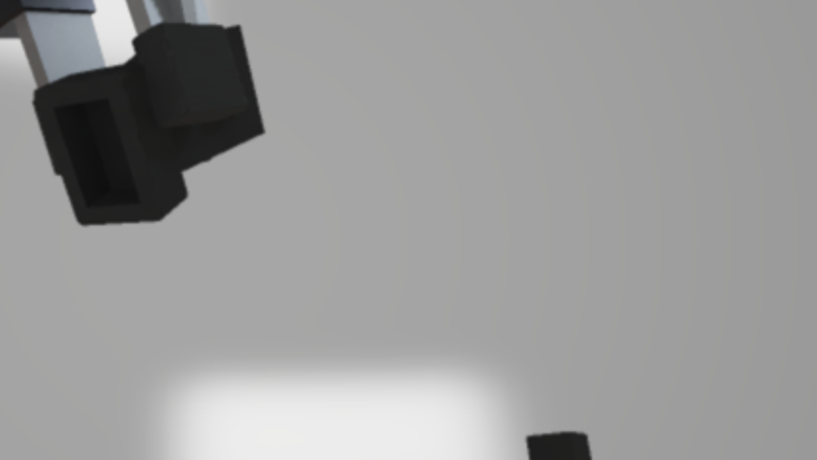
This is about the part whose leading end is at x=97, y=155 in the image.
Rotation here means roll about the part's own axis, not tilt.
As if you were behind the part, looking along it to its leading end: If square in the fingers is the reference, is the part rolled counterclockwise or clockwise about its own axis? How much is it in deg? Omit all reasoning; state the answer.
Counterclockwise, 15 degrees

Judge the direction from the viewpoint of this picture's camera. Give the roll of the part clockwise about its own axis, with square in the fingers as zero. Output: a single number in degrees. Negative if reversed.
15

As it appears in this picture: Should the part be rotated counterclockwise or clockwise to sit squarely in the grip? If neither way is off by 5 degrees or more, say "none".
Counterclockwise
